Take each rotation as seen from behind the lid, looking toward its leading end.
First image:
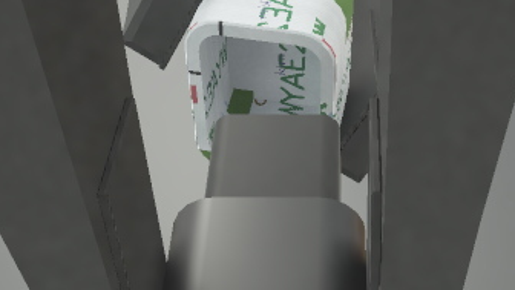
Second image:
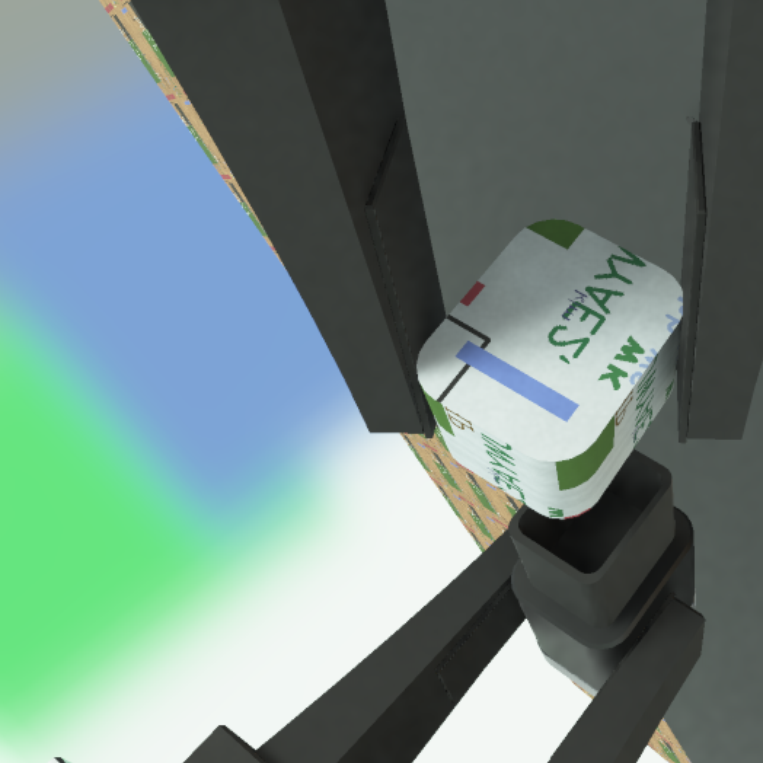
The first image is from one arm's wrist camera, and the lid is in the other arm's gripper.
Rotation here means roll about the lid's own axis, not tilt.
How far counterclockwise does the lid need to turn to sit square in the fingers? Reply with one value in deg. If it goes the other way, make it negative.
31
